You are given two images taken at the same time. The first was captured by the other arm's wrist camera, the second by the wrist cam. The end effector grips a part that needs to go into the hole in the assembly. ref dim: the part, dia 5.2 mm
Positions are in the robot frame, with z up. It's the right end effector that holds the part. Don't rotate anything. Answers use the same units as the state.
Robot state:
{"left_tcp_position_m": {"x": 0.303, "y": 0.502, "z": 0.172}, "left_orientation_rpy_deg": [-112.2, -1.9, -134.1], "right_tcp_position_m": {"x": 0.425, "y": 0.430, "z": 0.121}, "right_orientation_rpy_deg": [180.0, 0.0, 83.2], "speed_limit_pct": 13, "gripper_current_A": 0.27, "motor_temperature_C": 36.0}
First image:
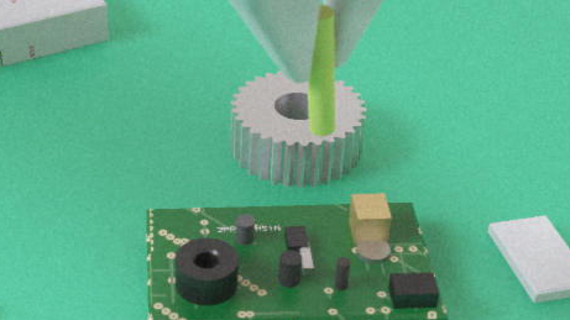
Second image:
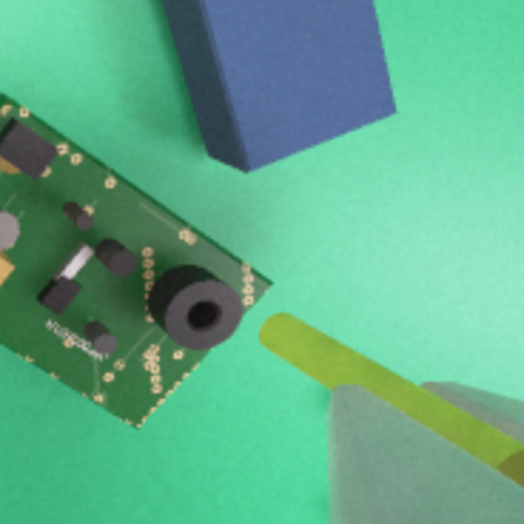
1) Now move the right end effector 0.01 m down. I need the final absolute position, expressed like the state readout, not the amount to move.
{"x": 0.425, "y": 0.430, "z": 0.111}
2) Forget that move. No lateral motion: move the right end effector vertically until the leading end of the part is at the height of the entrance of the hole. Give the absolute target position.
{"x": 0.425, "y": 0.430, "z": 0.081}
